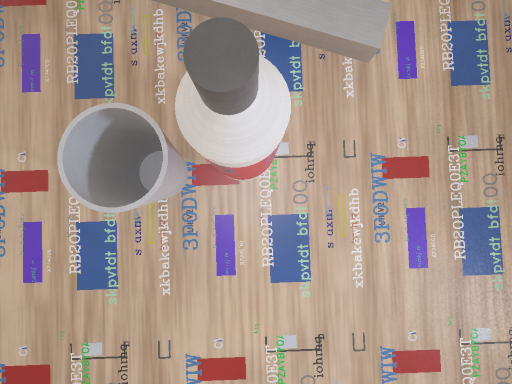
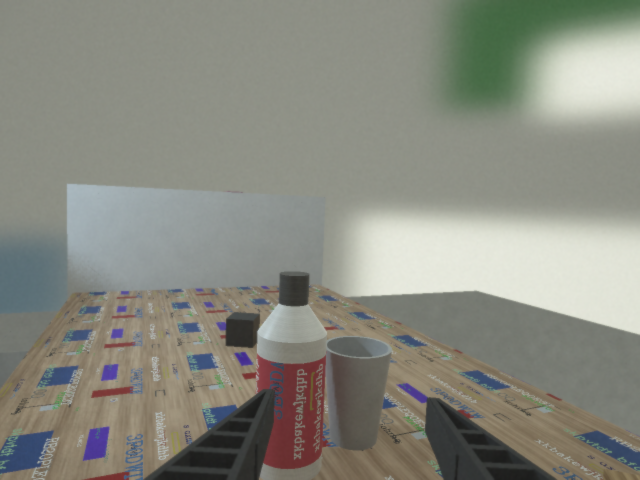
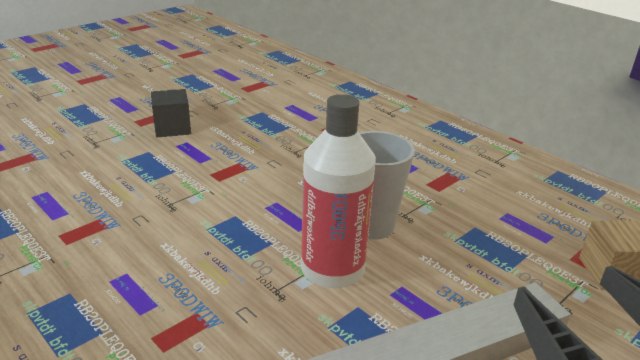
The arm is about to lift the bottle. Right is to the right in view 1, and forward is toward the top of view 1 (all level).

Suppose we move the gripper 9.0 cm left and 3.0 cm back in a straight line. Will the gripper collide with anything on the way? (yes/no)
no
